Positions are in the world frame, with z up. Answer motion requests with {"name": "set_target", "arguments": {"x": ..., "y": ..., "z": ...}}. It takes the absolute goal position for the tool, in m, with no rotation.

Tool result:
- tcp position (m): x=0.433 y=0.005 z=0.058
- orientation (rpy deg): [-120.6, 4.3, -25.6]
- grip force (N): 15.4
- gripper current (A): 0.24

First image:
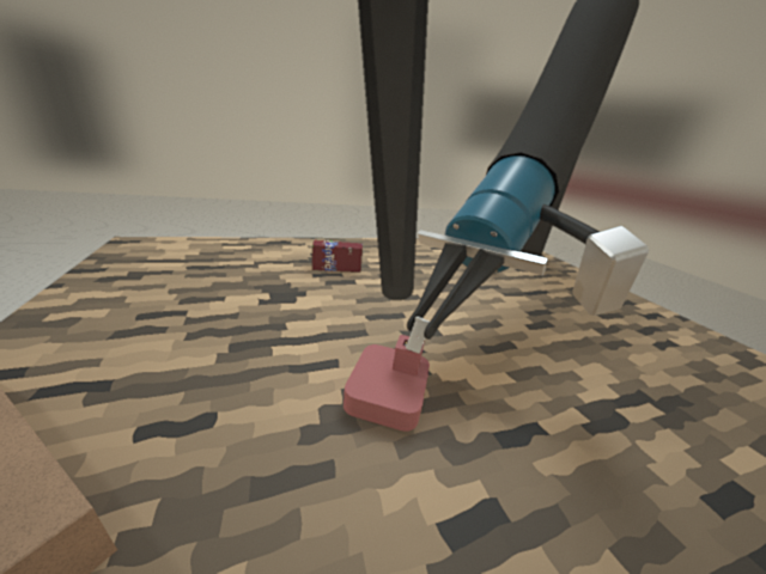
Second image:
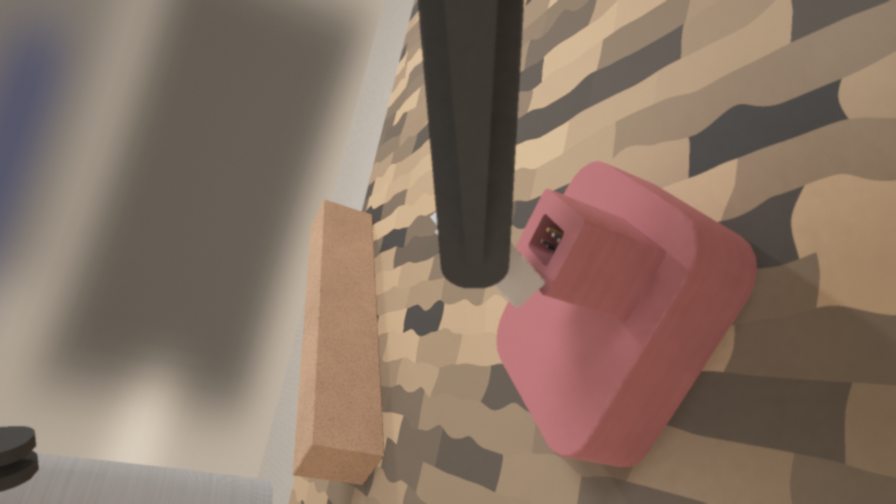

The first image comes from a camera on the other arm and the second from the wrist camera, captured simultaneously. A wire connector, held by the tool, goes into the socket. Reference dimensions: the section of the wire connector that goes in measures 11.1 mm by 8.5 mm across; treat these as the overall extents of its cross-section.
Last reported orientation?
[-120.6, 4.3, -25.6]

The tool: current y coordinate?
0.005 m
